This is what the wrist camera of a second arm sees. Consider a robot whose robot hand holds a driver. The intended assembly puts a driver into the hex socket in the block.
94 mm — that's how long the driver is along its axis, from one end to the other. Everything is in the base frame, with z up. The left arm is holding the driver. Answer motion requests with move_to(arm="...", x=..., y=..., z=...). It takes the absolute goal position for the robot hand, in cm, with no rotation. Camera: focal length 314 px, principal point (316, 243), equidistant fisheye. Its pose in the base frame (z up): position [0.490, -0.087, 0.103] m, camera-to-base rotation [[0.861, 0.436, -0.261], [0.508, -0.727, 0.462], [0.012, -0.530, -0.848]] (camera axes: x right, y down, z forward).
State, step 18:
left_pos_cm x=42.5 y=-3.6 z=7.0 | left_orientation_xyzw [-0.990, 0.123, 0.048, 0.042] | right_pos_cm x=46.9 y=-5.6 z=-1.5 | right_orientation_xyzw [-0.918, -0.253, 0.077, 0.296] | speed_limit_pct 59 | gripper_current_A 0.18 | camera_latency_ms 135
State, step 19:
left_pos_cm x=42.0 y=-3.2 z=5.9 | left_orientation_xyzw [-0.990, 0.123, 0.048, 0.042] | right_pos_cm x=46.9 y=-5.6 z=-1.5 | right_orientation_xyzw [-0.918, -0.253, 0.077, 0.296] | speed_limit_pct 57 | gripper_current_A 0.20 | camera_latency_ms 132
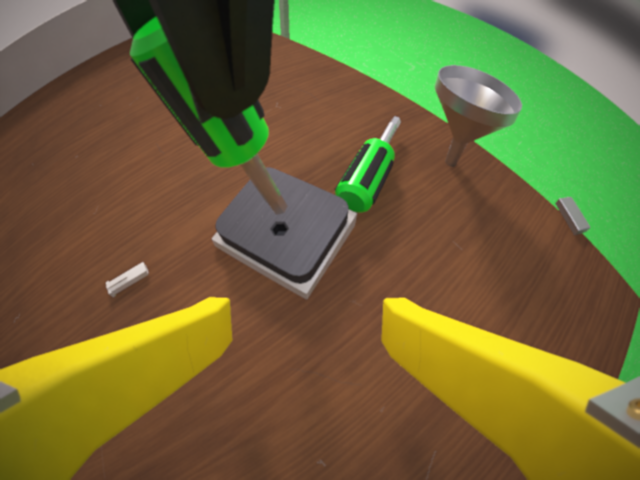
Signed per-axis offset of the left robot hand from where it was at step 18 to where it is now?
x=-0.5 y=0.4 z=-1.1
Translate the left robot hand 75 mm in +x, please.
move_to(arm="left", x=49.5, y=-3.2, z=5.9)
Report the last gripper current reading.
0.20 A
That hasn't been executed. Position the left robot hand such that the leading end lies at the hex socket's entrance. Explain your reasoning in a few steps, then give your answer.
Now at x=42.0 y=-3.2 z=5.9
Move by x=-0.4 y=0.2 z=-2.1
x: 42.0 - 0.4 = 41.6
y: -3.2 + 0.2 = -3.0
z: 5.9 - 2.1 = 3.8
Final answer: move_to(arm="left", x=41.6, y=-3.0, z=3.8)
